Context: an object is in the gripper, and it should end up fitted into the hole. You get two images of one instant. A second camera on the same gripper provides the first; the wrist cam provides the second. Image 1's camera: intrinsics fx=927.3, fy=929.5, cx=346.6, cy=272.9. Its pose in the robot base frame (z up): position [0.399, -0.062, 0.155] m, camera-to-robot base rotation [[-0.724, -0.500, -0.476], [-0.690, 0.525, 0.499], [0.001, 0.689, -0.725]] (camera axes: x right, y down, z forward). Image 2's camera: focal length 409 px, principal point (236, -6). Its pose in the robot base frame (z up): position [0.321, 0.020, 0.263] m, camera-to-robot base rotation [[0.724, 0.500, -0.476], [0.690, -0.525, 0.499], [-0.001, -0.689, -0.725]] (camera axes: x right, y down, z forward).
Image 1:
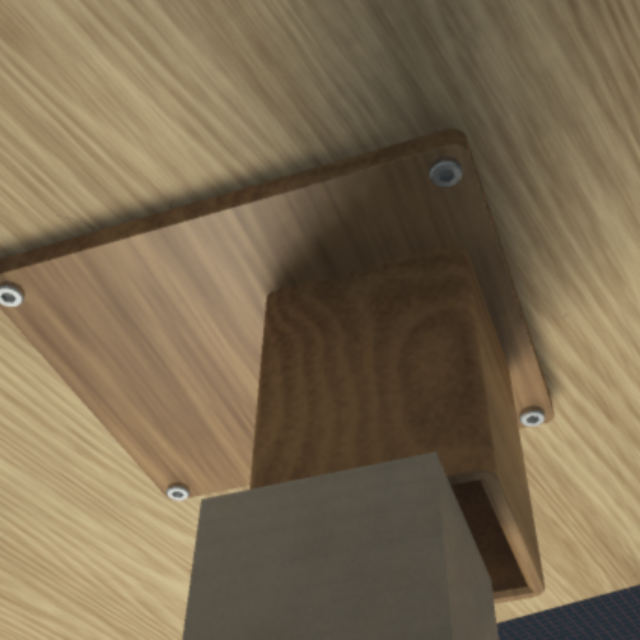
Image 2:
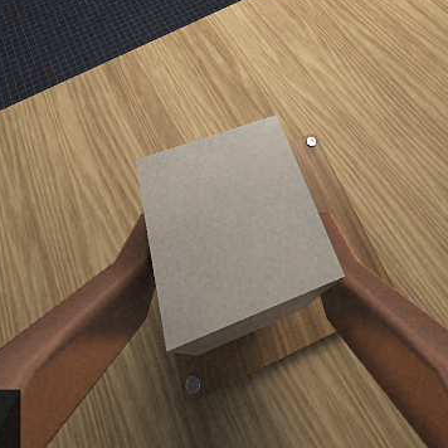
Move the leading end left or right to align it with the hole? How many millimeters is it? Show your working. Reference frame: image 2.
Leading end at (233, 270), hole at (211, 227)
Gap along the axis ≈ 5.8 mm
Pushed straight in, it lands at (233, 273)
Its miss has a component of 22.6 px right
Scale that way ≈ 2.37 px/mm
Offset = 22.6 / 2.37 = 9.5 mm
Answer: Left, 9.5 mm
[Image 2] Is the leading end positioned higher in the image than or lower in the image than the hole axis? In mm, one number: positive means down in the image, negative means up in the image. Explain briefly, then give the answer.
Leading end at (233, 270), hole at (211, 227)
Gap along the axis ≈ 5.8 mm
Pushed straight in, it lands at (233, 273)
Its miss has a component of 45.2 px down in the image
Scale that way ≈ 2.73 px/mm
Offset = 45.2 / 2.73 = 16.6 mm
Answer: 16.6
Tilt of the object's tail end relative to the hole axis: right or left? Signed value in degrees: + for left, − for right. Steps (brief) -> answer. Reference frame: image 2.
Leading end at (233, 270)
50 mm back along its center line: (232, 243)
If it were straight, that would be at (232, 237)
The difference has a component of 0.2 px left
At about 3.24 px/mm, that's 0.2 / 3.24 = 0.1 mm
Its tail end leans asin(0.1 / 50) = 0° that way
Answer: 0
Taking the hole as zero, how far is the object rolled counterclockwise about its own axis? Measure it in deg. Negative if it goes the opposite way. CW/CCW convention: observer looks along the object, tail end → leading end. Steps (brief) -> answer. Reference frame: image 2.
Across its leading end, its midline runs from (184, 289) to (280, 251)
Matched to the hole, that would run from (184, 291) to (280, 250)
So it's rolled about 1° clockwise
Answer: -1
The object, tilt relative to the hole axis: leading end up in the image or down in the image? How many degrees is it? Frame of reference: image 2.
Up, 2°
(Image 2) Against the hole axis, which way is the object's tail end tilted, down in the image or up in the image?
Down
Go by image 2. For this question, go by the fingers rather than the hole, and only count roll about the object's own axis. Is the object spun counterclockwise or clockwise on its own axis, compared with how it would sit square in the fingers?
Counterclockwise
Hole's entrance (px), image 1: (402, 559)
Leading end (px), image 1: (353, 541)
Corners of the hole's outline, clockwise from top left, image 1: (264, 525), (480, 482), (529, 591), (339, 622)
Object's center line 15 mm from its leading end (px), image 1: (354, 622)
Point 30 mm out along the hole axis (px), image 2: (208, 206)
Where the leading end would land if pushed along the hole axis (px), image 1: (353, 512)
